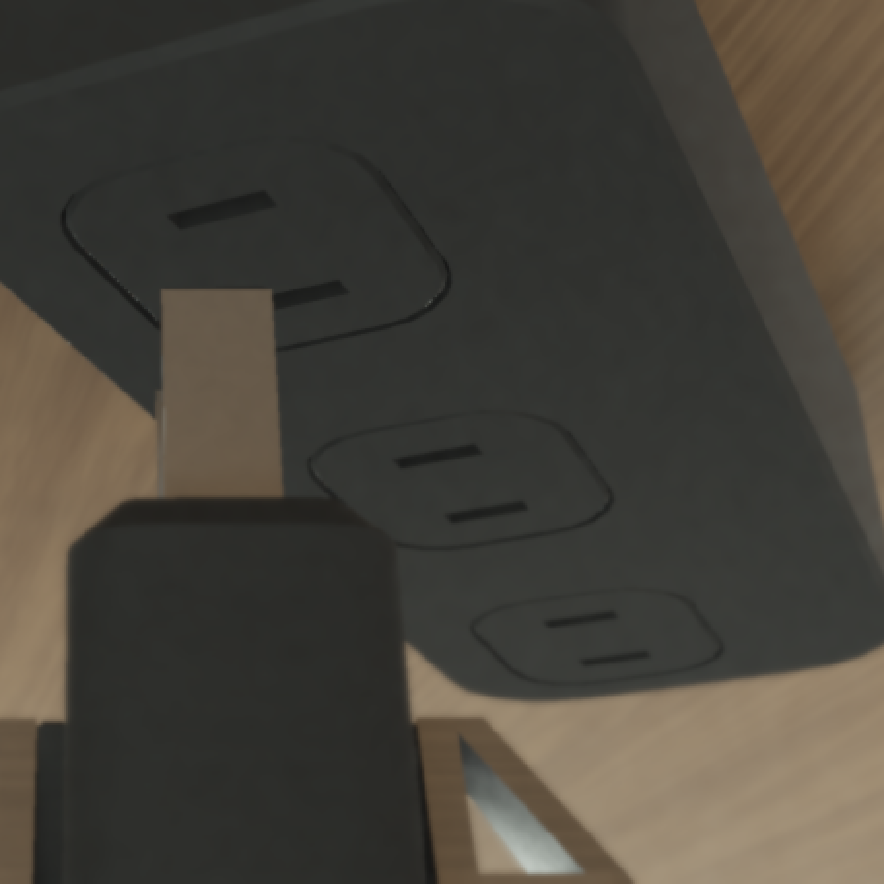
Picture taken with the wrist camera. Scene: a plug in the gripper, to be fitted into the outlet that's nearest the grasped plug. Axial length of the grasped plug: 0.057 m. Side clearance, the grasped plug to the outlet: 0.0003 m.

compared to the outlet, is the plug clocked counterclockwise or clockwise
clockwise
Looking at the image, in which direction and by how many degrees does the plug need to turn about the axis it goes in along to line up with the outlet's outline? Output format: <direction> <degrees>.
counterclockwise 27
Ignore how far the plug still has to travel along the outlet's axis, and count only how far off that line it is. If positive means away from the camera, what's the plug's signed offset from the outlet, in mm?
-7.9 mm
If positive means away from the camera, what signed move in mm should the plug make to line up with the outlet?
+7.9 mm
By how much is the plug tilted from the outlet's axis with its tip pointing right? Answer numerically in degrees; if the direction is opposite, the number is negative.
-1
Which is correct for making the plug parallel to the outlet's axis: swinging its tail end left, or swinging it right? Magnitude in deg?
left, 1°
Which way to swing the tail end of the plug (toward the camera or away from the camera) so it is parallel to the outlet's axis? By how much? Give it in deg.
0°
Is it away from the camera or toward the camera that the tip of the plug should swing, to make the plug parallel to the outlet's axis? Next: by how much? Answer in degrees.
0°
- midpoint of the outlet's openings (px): (260, 255)
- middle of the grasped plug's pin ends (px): (210, 342)
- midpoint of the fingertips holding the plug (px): (224, 735)
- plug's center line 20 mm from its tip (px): (221, 665)
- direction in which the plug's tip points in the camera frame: [-0.01, -0.85, 0.53]
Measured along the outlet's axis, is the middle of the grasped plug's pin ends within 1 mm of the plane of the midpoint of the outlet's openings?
no
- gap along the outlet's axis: 10.5 mm
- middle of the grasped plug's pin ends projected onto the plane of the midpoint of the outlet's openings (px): (208, 193)
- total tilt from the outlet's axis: 1°
